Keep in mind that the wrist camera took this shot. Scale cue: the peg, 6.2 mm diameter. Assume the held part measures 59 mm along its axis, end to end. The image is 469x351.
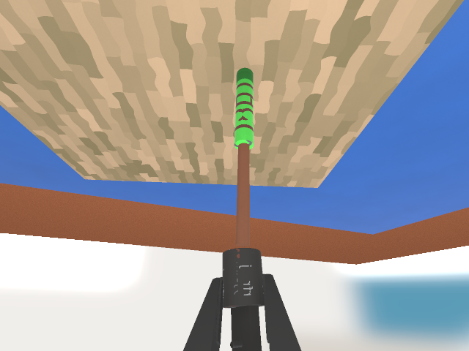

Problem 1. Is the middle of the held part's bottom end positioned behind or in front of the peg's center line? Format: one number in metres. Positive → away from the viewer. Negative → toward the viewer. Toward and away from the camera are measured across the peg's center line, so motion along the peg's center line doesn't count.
0.0014

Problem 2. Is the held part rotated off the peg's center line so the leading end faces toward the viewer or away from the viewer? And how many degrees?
4° away

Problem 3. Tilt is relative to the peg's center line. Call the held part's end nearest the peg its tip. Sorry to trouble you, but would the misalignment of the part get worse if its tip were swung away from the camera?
Yes

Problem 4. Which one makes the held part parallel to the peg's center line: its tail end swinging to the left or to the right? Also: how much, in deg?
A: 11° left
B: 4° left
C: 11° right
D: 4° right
B

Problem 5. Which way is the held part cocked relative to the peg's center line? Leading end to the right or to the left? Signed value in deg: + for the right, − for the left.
-4

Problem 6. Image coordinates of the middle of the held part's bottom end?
(241, 252)

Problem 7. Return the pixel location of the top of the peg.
(242, 245)

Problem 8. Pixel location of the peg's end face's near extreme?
(242, 243)

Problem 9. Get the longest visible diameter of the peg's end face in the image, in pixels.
14

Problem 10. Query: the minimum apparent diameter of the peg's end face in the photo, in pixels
3

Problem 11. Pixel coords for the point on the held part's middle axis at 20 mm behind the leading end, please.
(244, 303)

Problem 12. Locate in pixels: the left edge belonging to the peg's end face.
(235, 245)

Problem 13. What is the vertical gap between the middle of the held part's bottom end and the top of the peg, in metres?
0.0030

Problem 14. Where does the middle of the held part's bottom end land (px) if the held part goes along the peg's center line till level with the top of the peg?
(241, 245)

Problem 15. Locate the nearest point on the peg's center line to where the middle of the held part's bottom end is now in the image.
(242, 252)

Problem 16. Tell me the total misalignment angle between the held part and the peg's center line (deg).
5
